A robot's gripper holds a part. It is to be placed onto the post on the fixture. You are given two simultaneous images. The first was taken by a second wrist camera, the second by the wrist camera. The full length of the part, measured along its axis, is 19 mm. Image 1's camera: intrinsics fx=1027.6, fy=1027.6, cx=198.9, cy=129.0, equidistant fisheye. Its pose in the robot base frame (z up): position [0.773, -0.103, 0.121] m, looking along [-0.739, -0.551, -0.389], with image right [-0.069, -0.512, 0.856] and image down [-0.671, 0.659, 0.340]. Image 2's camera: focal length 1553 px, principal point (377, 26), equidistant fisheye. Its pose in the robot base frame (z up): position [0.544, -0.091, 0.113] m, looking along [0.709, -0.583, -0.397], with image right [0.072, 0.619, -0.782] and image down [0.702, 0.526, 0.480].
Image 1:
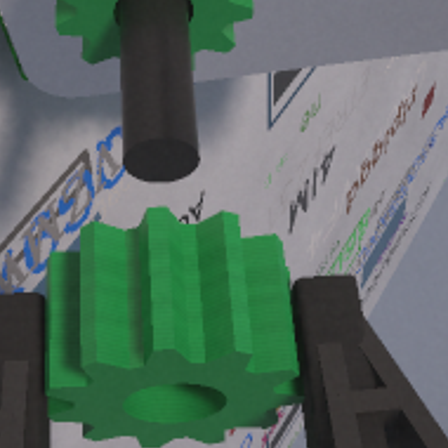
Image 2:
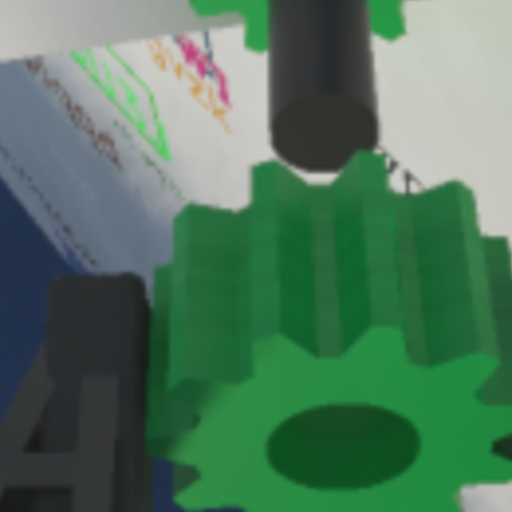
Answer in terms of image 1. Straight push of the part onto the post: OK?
Yes. It's lined up and straight, so slide it straight on.
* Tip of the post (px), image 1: (161, 161)
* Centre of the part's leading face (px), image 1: (167, 273)
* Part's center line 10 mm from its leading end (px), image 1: (171, 339)
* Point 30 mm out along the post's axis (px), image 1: (171, 349)
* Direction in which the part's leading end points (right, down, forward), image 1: [-0.07, -0.79, 0.61]
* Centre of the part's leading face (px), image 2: (333, 277)
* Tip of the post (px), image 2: (324, 134)
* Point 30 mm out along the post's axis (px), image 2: (338, 373)
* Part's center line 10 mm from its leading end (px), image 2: (338, 364)
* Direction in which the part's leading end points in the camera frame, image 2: [-0.06, -0.64, 0.76]
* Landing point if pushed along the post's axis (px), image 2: (325, 136)
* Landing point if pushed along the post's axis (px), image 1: (161, 160)
